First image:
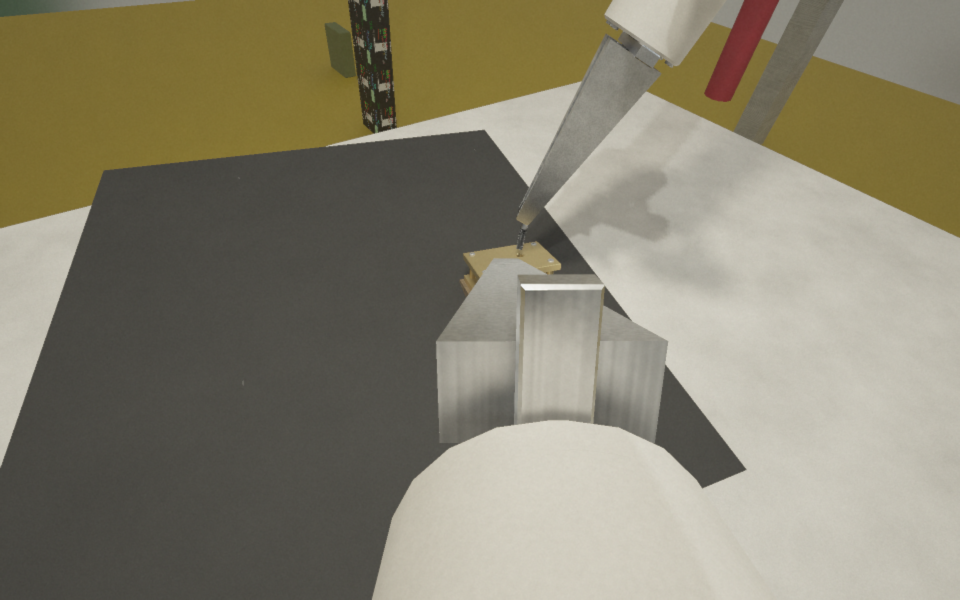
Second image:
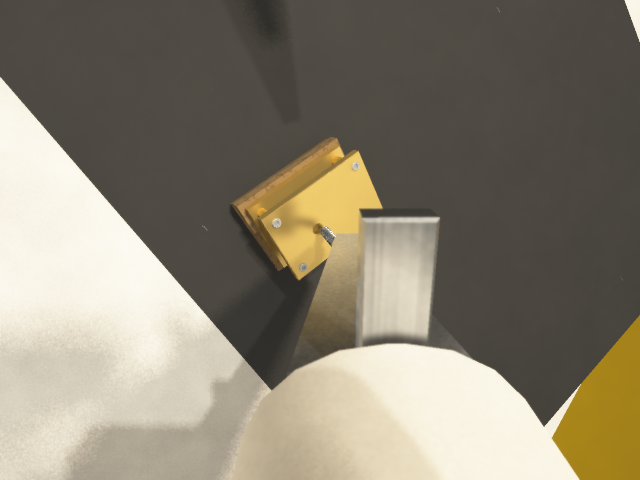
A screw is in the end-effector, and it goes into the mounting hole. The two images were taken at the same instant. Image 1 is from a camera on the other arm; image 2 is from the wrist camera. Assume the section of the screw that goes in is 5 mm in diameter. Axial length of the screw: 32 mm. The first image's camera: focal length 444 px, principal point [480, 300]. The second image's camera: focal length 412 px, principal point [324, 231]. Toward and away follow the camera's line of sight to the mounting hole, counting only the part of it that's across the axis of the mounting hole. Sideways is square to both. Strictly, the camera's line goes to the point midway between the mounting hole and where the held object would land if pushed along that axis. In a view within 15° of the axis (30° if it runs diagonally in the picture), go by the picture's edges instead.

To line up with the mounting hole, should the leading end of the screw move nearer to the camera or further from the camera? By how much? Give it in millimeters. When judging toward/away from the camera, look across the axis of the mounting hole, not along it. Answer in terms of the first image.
further, 0.8 mm

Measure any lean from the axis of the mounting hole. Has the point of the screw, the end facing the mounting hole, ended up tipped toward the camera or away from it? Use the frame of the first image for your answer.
Toward the camera

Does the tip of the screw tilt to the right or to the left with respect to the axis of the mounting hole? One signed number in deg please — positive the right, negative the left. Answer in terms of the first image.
-9.9
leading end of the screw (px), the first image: [519, 248]
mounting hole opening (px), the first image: [519, 255]
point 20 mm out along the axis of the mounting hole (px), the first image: [520, 230]
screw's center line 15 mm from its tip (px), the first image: [523, 229]
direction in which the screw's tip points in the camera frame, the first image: [-0.16, 0.87, 0.46]
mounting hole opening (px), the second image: [318, 229]
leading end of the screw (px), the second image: [324, 230]
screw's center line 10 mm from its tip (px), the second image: [331, 239]
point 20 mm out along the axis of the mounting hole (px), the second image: [338, 241]
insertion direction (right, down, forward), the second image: [-0.49, -0.29, 0.82]
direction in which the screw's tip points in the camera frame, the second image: [-0.34, -0.41, 0.85]
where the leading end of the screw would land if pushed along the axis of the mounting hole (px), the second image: [319, 227]
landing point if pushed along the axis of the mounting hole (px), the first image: [518, 255]

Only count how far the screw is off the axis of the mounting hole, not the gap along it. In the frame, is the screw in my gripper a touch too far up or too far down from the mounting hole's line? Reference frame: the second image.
up

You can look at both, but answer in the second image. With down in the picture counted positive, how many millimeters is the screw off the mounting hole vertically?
-1.1 mm
